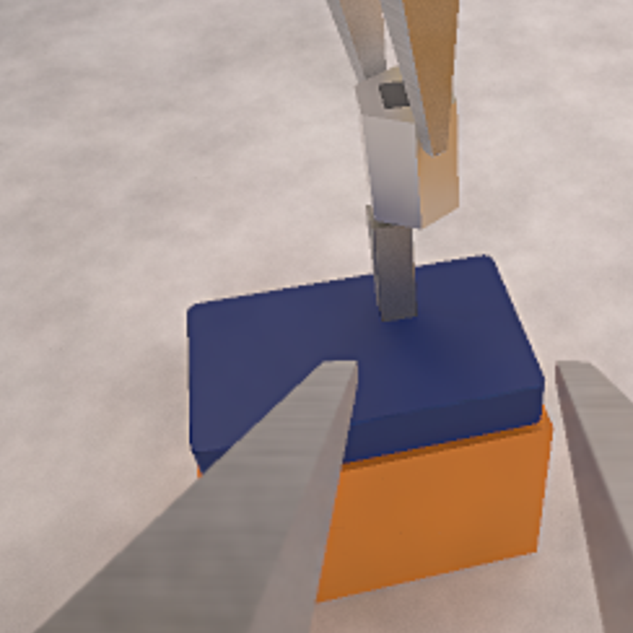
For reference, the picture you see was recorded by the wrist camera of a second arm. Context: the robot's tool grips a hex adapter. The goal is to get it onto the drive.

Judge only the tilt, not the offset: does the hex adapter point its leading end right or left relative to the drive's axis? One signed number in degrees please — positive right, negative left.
1
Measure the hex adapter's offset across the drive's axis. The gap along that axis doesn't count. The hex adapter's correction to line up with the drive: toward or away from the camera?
Toward
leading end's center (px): [412, 199]
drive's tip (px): [388, 214]
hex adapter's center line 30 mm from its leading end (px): [406, 114]
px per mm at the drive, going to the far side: 2.0
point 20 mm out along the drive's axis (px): [383, 158]
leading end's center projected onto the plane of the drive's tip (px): [413, 207]
